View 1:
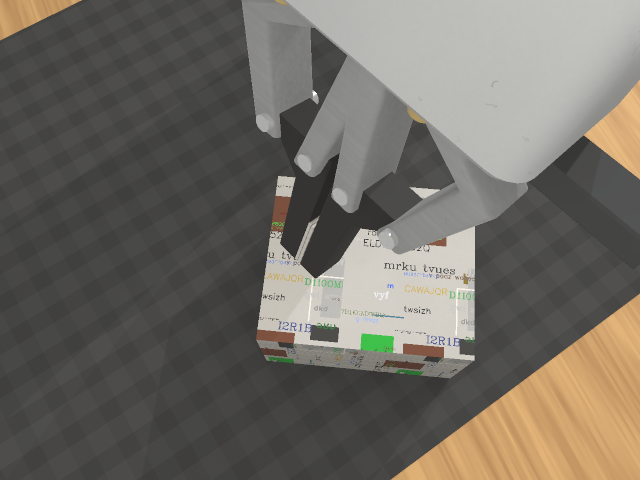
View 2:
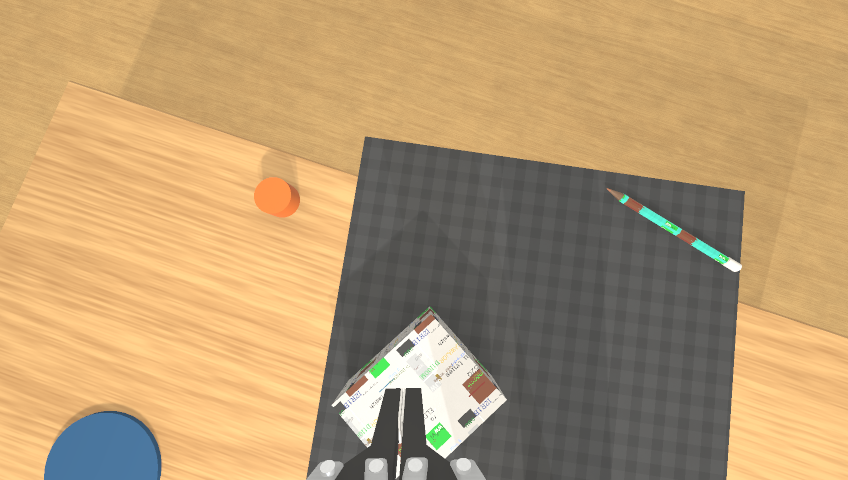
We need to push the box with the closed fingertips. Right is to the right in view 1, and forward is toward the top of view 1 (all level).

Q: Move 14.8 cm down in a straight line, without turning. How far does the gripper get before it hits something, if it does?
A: About 10.0 cm
